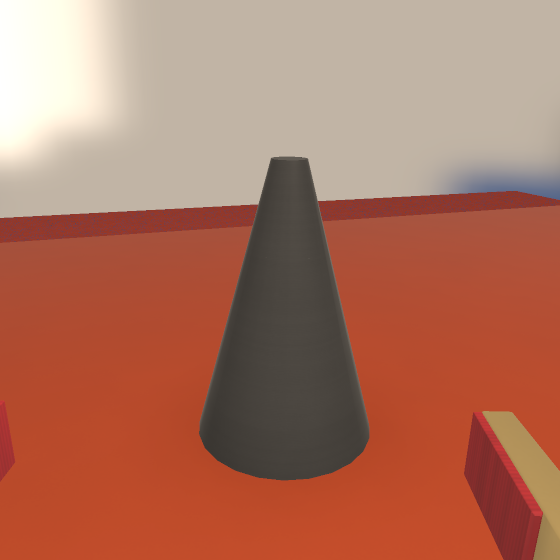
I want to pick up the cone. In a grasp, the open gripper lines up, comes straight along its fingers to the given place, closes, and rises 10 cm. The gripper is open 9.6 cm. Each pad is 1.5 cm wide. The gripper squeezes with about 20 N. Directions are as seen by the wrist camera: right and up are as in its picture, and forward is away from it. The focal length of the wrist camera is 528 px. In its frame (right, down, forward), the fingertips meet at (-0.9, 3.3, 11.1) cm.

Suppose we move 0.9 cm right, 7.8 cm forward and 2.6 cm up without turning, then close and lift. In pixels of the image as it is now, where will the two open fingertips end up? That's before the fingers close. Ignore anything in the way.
(147, 296) and (416, 302)

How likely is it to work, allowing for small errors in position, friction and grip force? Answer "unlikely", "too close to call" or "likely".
unlikely

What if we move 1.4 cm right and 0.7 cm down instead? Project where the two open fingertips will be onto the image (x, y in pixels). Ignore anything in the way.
(76, 465) and (533, 477)

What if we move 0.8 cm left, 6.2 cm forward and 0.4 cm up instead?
(83, 366) and (376, 373)
